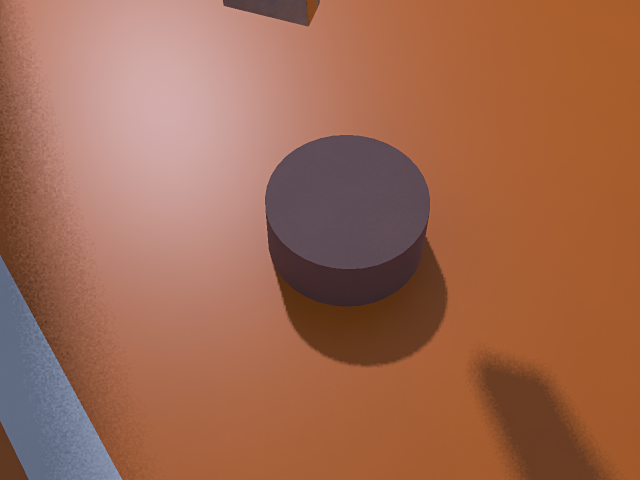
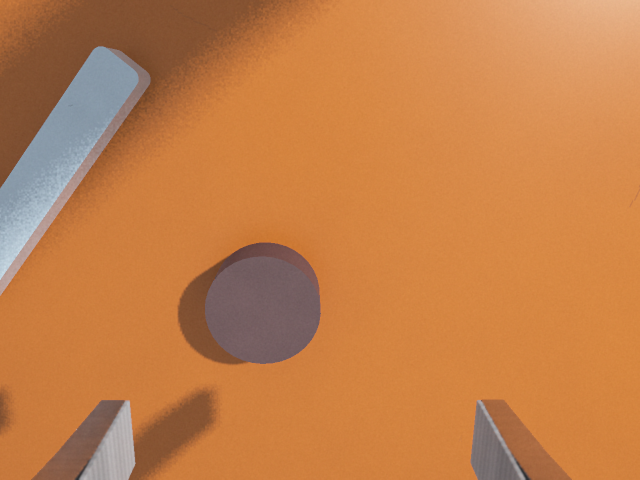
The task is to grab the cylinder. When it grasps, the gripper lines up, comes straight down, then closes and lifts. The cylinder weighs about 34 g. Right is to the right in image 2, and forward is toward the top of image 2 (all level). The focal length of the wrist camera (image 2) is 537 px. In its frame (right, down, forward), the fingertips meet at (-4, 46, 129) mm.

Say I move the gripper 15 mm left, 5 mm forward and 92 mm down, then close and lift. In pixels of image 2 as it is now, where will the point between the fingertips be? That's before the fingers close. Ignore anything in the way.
(267, 283)

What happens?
The fingers miss it, and close on air.
